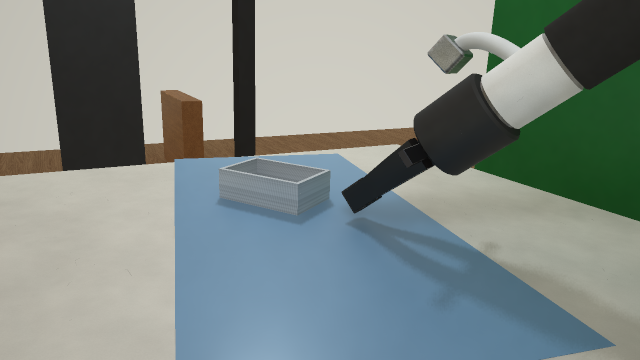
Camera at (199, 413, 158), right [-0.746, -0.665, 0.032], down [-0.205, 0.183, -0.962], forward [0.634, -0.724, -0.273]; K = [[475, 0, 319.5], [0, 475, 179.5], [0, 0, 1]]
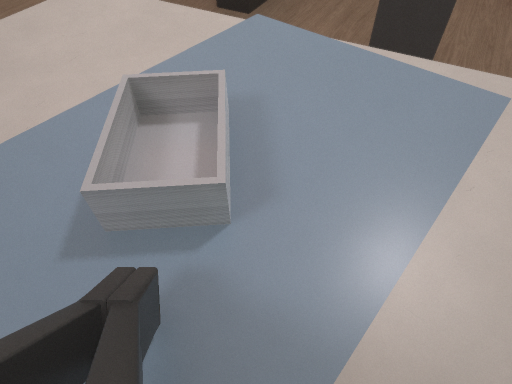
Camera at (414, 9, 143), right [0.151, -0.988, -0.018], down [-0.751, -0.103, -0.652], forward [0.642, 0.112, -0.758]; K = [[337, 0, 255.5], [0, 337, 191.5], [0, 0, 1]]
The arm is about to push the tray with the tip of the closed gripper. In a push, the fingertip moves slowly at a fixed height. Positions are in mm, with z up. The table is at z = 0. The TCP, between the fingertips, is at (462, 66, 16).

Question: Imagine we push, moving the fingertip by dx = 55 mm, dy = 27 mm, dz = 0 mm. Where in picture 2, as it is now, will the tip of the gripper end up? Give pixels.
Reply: (129, 186)

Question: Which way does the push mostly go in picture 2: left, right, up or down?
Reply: up

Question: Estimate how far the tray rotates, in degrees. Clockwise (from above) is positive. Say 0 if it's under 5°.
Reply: 11

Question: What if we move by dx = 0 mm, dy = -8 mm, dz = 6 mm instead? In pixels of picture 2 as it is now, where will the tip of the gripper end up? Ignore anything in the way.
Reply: (154, 292)

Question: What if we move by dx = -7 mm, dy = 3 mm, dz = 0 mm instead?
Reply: (123, 310)

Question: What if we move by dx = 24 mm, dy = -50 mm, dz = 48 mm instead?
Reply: (272, 183)

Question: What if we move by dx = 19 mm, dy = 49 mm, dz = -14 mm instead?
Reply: (65, 255)

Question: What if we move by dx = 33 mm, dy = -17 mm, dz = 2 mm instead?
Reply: (201, 229)

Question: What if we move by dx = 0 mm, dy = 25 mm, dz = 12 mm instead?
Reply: (67, 273)
